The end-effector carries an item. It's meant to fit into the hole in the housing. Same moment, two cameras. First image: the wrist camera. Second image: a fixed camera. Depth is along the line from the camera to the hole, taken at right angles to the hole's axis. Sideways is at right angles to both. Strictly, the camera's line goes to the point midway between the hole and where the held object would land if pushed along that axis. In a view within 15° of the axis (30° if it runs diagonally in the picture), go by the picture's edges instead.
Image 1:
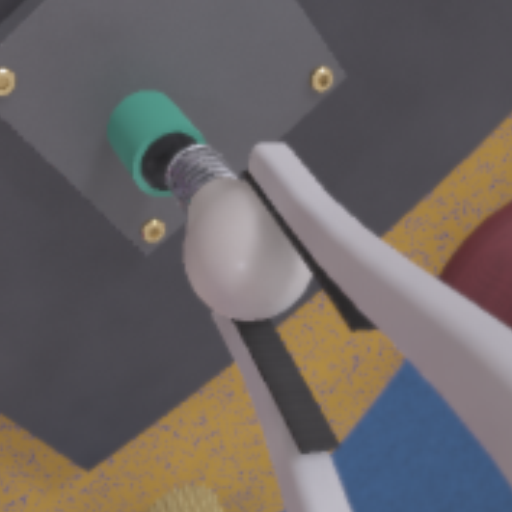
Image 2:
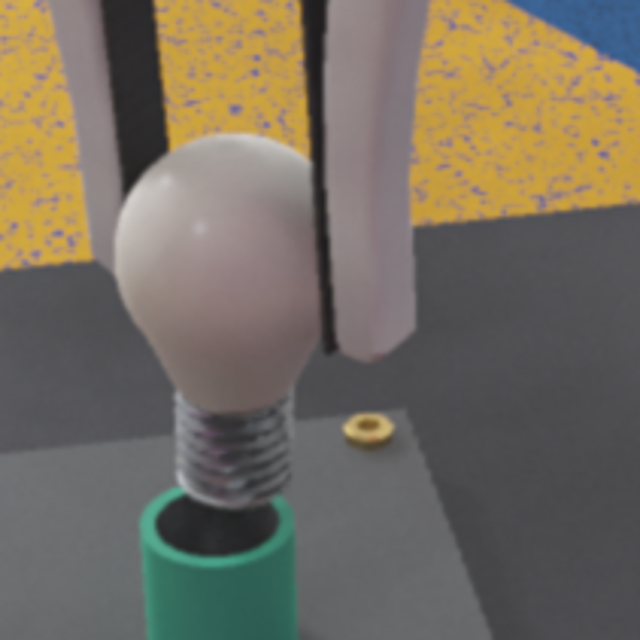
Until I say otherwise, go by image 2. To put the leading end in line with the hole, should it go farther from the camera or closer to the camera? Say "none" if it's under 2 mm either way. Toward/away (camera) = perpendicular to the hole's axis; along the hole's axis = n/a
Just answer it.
closer

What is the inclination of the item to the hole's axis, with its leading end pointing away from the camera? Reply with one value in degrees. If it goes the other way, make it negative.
2

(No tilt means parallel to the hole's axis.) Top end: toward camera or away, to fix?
away

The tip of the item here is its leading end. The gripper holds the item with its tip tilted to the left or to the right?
The tip is tilted to the left.

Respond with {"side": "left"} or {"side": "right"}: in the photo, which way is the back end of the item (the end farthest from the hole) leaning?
{"side": "right"}
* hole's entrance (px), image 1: (170, 161)
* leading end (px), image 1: (192, 169)
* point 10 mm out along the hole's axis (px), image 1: (190, 188)
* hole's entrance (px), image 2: (217, 521)
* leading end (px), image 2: (234, 478)
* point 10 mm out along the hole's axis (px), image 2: (213, 438)
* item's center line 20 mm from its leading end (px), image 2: (233, 308)
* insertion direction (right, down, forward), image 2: [0.04, 0.81, 0.58]
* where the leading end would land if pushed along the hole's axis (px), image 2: (235, 506)
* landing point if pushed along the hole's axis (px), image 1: (185, 160)

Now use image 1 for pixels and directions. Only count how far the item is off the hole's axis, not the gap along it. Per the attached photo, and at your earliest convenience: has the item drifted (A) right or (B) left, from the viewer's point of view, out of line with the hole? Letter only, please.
A

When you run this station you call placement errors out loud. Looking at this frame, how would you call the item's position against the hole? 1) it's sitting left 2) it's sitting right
2

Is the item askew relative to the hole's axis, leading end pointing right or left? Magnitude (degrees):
2 degrees right

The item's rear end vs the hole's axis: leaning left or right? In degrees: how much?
2 degrees left
